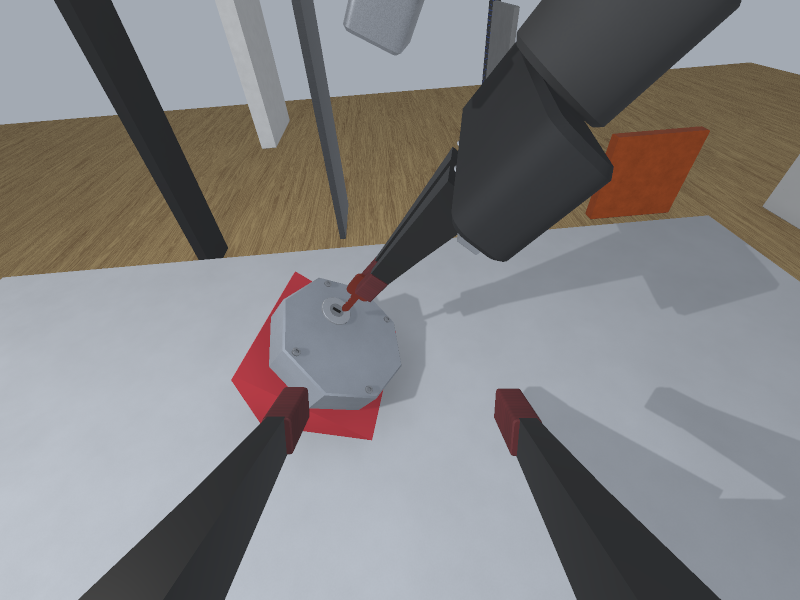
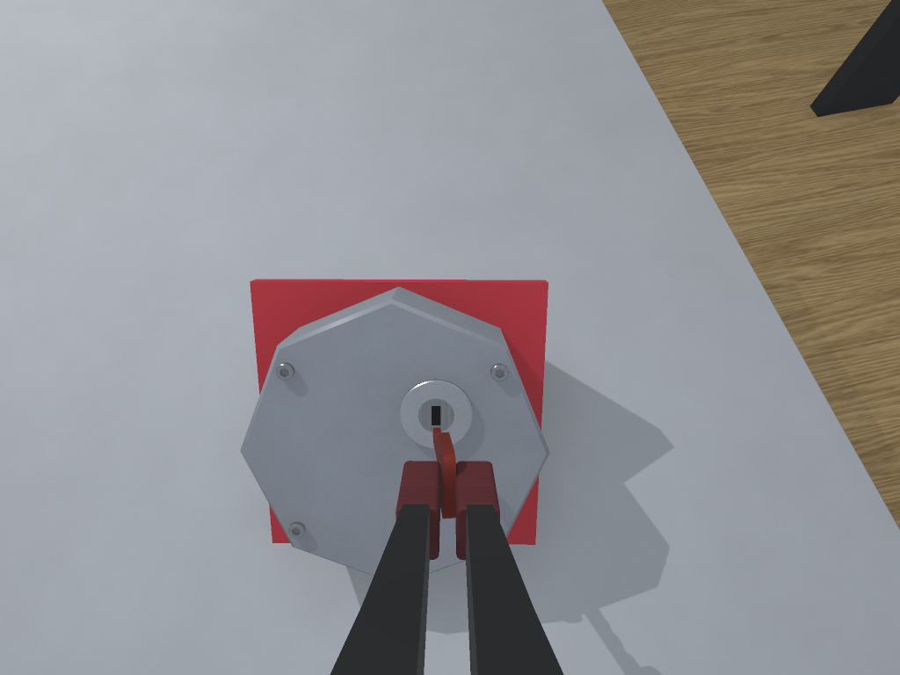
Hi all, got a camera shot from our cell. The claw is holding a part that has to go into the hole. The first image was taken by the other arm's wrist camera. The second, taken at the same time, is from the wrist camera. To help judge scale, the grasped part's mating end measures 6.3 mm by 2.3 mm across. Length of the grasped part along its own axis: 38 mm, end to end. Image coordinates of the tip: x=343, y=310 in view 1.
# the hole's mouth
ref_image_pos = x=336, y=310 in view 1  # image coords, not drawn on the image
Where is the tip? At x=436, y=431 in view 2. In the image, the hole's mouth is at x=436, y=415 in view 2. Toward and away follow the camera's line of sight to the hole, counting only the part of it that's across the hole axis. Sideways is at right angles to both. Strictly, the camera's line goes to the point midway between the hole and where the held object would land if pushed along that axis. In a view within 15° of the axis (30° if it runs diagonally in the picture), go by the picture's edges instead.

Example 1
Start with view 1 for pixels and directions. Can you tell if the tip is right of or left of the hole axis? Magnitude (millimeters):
3.8 mm right
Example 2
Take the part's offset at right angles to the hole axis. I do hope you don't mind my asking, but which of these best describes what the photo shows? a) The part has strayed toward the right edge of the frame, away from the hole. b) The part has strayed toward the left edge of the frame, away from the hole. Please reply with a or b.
a
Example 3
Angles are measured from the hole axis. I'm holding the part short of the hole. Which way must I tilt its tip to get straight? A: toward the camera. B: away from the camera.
B
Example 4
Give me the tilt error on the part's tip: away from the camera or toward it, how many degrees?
Toward the camera, 7°
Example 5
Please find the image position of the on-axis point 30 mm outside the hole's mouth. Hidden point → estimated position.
x=355, y=289
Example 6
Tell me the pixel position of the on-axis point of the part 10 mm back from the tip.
x=349, y=302
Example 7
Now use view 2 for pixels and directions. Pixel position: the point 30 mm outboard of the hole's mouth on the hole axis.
x=433, y=457
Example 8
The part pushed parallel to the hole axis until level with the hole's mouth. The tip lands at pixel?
x=436, y=426
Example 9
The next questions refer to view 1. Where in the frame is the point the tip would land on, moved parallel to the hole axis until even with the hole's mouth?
x=341, y=312
